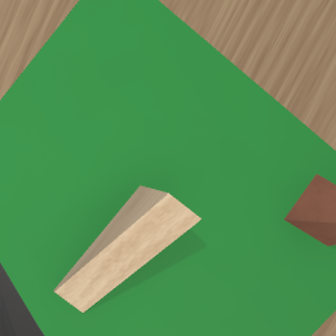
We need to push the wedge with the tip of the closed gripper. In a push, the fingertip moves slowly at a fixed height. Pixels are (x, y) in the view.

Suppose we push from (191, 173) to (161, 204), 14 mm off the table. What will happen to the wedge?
It slides along with almost no turn.
